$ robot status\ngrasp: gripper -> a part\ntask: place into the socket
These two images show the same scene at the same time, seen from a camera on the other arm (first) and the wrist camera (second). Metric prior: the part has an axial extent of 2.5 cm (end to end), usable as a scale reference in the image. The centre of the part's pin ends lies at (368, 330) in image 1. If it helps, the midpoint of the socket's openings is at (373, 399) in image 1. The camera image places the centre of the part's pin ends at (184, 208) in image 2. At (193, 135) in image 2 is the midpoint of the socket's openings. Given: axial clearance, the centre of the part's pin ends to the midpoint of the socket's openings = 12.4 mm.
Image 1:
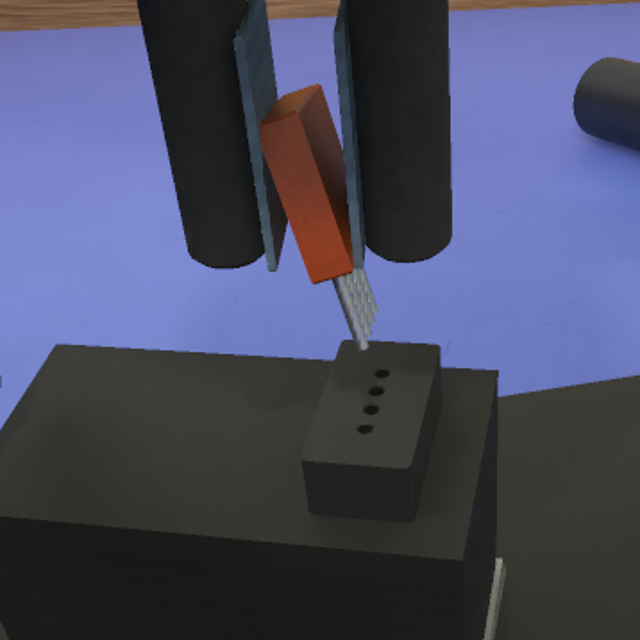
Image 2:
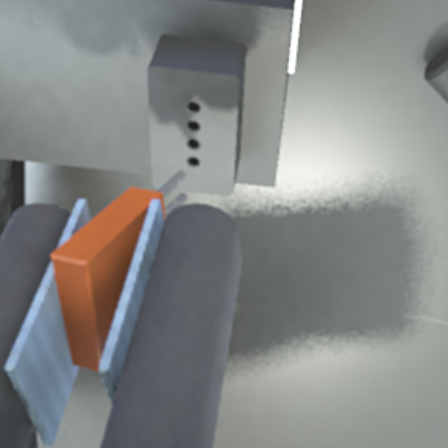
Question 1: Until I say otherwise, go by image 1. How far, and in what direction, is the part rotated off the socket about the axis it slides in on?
8 degrees counterclockwise
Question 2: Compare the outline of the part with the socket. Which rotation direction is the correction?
Clockwise
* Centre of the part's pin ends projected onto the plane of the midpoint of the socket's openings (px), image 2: (198, 151)
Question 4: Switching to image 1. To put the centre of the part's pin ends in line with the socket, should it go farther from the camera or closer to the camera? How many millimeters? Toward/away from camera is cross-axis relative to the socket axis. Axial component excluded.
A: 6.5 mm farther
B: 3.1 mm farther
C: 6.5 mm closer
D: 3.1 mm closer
B
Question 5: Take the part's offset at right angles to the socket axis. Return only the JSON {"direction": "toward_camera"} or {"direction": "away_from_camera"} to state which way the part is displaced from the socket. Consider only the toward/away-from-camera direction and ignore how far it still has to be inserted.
{"direction": "toward_camera"}
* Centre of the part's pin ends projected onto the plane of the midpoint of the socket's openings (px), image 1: (375, 416)
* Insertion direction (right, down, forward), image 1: [0.09, 0.71, 0.70]
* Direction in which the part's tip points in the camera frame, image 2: [0.30, -0.41, 0.86]
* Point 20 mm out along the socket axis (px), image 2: (167, 232)
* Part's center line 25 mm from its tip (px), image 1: (289, 104)
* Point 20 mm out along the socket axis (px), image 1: (360, 255)
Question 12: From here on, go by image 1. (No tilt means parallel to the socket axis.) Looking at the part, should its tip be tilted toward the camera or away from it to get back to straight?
away
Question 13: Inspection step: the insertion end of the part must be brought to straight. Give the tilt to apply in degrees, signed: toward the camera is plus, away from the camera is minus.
-16°
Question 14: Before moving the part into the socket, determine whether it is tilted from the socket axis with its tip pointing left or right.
Right
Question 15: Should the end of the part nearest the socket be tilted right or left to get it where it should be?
left
